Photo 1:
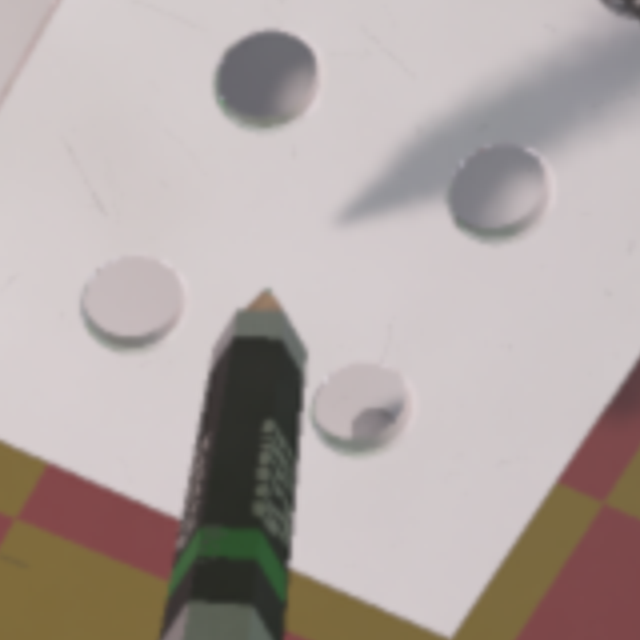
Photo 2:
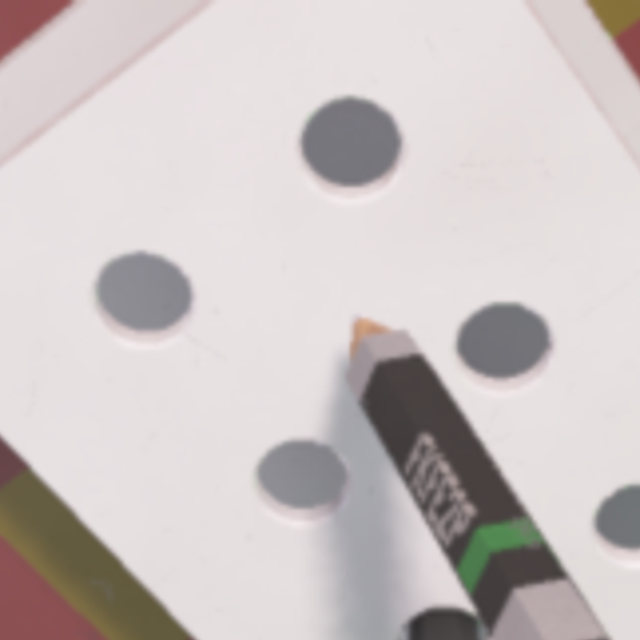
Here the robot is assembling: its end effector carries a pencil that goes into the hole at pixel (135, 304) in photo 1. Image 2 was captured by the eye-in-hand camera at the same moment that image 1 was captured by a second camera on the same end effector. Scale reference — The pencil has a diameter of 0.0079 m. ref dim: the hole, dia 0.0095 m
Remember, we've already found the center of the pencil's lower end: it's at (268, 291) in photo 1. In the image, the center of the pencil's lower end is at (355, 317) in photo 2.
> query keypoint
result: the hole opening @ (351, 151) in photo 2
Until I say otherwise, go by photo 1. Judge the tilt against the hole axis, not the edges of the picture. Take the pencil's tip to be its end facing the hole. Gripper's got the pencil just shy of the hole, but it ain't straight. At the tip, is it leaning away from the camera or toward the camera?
Away

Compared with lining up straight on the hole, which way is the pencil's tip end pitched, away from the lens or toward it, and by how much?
Away from the lens, 10.0°

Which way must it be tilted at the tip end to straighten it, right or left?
left

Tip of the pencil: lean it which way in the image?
Left

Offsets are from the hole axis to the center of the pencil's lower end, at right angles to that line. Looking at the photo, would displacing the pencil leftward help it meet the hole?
Yes

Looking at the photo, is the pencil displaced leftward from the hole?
No

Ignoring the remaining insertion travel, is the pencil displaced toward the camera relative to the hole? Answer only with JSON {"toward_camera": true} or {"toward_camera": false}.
{"toward_camera": true}

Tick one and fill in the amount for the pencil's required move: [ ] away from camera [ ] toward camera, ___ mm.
Away from camera, 2.2 mm

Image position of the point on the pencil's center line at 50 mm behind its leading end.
(234, 540)

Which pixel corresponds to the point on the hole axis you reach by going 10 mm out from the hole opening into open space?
(147, 356)

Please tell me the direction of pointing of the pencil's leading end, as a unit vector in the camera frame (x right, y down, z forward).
[0.14, -0.20, 0.97]

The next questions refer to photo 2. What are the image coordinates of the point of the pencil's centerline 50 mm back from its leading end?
(488, 535)

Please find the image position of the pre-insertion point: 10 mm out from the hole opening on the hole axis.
(351, 199)

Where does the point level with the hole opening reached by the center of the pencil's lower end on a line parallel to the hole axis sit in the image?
(355, 273)

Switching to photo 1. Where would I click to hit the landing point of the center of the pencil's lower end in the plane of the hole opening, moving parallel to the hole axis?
(252, 248)

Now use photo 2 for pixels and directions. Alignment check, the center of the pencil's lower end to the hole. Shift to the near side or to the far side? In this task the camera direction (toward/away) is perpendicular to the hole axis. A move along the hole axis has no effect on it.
near side

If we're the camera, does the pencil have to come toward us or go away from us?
toward us

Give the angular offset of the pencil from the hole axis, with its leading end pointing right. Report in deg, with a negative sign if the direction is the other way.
-11.4

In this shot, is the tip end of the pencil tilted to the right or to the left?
It's tilted to the left.
